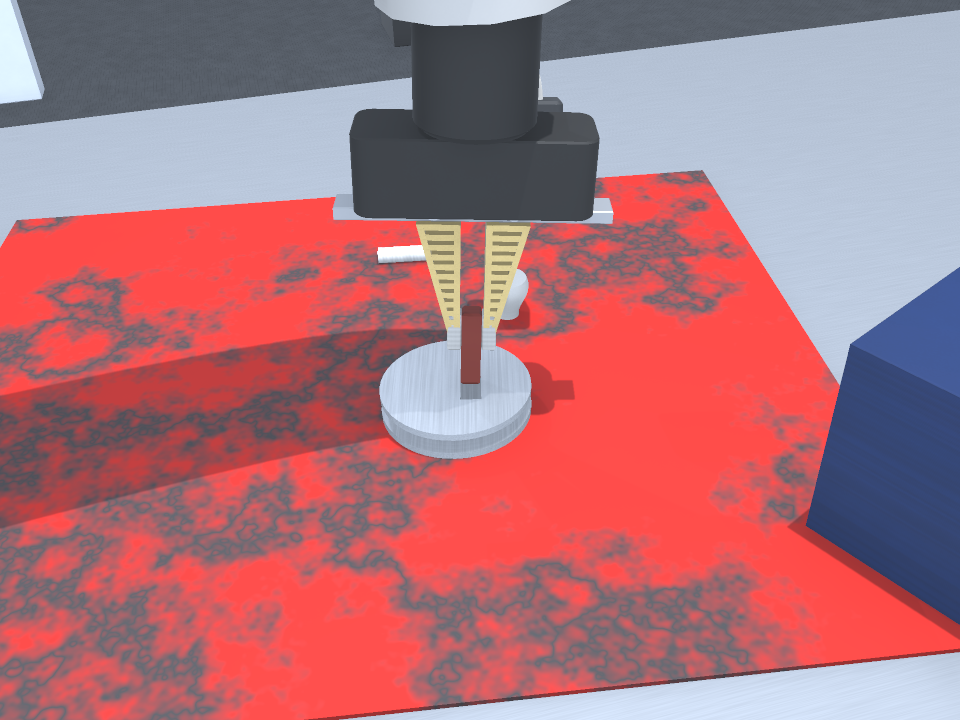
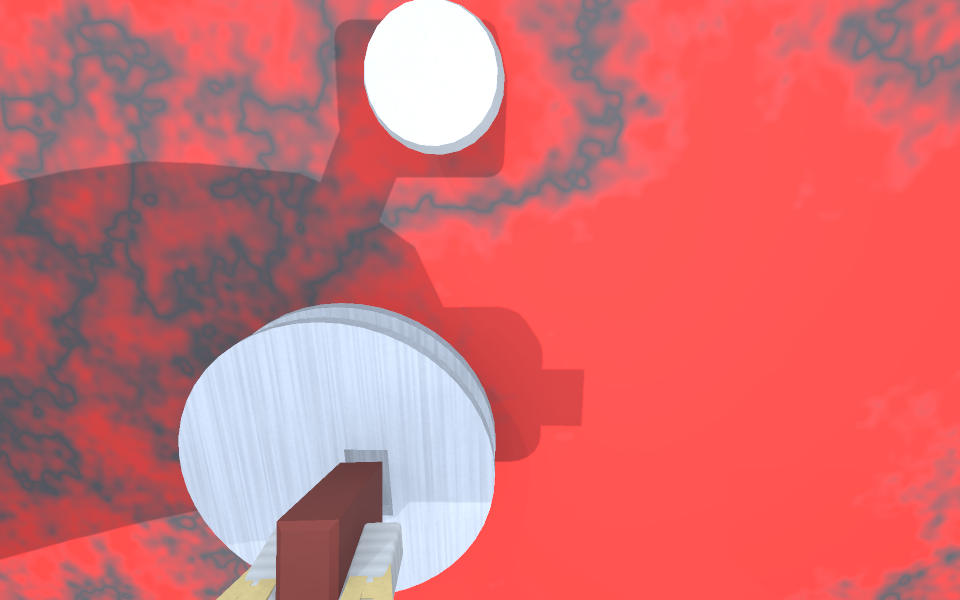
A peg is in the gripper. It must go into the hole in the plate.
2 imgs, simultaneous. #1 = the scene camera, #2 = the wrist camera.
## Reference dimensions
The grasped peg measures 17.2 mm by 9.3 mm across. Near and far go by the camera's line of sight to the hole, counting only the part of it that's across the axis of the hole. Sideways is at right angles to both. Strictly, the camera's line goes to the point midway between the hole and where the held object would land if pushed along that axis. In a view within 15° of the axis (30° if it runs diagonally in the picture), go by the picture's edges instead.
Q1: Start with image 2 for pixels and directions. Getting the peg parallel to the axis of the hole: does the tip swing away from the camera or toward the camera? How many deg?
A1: toward, 20°
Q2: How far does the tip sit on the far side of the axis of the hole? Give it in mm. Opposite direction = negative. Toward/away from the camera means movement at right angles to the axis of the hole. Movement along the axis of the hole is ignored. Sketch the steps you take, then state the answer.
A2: Image 2: tip at (362, 500), hole at (369, 483)
Image 1: tip at (470, 379), hole at (470, 387)
Let g be the gap along the axis, d the offset away from image 2's camera, and s the offset to the right in image 2
s ≈ 0.1 mm
In image 2 it looks 3.7 mm out along the axis: 0.65 g + 0.76 d = 3.7
In image 1 it looks 4.0 mm out along the axis: 0.78 g - 0.56 d - 0.28 s = 4.0
Solving: g = 5.4 mm, d = 0.3 mm
=> 0.3
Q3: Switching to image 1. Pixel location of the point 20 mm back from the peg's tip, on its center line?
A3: (471, 339)
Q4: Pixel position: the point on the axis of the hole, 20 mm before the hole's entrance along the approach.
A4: (469, 354)
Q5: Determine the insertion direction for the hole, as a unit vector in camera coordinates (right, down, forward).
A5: [0.03, 0.80, 0.60]
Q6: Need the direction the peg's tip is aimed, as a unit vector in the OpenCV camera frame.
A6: [-0.03, 0.96, 0.29]
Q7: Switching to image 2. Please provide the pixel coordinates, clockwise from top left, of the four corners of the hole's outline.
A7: (343, 449), (387, 449), (393, 515), (351, 514)
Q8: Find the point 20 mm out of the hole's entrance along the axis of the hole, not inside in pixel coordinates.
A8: (340, 551)
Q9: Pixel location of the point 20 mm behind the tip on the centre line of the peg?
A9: (334, 540)
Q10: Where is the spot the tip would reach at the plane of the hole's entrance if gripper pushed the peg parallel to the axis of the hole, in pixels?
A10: (369, 484)
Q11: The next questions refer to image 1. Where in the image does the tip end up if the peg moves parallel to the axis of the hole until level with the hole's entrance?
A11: (470, 387)
